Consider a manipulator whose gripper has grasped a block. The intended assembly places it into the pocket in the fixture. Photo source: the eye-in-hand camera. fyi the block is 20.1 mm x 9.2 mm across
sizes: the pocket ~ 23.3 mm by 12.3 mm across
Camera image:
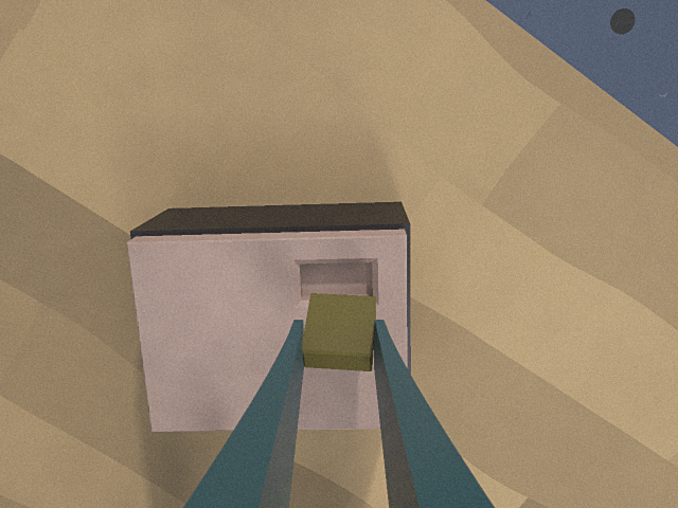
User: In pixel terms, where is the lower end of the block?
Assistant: (344, 302)

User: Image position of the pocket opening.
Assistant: (336, 283)

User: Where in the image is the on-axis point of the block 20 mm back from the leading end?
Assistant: (337, 357)

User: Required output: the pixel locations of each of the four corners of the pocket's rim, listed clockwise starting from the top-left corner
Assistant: (298, 265), (372, 263), (372, 300), (300, 302)

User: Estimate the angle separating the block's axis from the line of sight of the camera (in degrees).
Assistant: 53 deg

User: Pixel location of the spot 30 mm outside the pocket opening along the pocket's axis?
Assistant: (331, 317)

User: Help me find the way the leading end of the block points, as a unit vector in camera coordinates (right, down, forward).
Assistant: [0.10, -0.74, 0.67]

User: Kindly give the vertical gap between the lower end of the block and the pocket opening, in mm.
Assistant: 6.2 mm

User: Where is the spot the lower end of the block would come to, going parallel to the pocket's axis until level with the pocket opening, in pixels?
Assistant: (344, 296)

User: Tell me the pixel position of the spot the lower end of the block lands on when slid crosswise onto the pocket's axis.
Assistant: (335, 289)

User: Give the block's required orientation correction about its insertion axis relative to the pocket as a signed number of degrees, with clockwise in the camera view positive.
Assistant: -2°

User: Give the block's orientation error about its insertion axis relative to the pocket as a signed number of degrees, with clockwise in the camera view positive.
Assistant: 2°

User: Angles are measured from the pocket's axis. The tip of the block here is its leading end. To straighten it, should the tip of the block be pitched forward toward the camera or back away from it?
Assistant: The tip should be pitched back away from the camera.

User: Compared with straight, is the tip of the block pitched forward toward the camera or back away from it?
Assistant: The tip is pitched forward toward the camera.

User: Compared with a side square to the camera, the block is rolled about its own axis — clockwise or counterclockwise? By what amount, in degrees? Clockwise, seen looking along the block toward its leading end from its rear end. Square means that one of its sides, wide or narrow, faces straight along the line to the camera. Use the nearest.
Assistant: counterclockwise, 6 deg

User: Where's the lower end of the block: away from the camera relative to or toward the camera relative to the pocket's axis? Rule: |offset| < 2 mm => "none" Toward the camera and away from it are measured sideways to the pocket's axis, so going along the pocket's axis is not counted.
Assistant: away

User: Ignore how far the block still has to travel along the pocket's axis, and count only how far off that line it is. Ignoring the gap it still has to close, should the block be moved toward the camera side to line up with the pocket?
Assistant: Yes

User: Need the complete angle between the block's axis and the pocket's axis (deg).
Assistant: 33 deg
